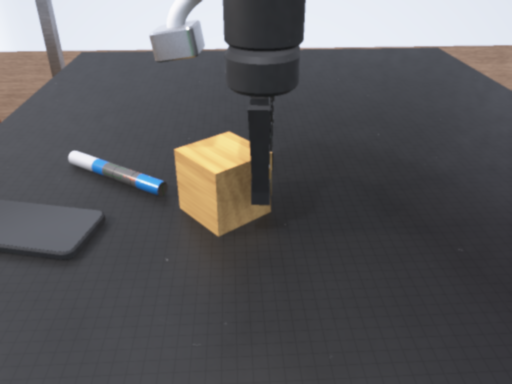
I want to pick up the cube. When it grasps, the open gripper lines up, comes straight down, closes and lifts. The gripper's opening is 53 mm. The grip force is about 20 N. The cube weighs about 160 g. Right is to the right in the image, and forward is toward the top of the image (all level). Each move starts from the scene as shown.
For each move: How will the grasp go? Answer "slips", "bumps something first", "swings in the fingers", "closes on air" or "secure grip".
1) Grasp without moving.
slips
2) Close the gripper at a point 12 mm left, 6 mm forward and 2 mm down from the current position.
bumps something first
